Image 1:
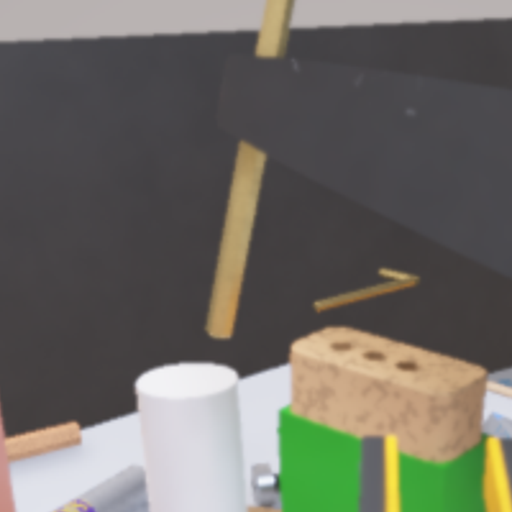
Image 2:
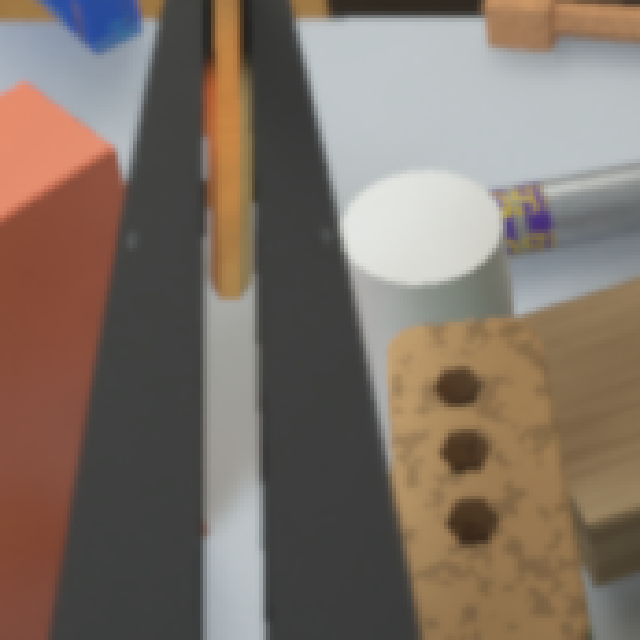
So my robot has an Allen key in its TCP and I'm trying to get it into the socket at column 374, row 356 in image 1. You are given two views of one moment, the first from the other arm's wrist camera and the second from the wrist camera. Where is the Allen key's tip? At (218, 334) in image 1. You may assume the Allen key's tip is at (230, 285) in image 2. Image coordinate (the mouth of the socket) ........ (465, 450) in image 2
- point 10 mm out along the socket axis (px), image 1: (377, 311)
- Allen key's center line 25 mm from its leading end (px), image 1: (240, 212)
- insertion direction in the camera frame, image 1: [-0.05, 0.89, 0.45]
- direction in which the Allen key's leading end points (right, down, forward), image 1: [-0.23, 0.90, 0.37]
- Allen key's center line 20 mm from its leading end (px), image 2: (229, 181)
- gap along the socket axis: 7 mm
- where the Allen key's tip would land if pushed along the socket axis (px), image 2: (239, 323)
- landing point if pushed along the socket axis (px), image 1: (218, 366)

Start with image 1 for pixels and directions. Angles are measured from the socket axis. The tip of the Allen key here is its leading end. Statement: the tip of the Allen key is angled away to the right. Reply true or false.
false

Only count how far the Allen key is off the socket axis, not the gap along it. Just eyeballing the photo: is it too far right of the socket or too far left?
It's too far left.

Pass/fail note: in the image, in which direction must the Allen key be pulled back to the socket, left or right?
Right

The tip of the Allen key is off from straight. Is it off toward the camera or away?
toward

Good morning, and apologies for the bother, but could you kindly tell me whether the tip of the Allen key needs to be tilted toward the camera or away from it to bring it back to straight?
Away

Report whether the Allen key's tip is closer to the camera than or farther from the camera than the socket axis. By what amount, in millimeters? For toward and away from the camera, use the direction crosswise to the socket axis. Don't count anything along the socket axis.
9 mm closer

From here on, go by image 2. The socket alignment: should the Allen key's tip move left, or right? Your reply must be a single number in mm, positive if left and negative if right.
-24
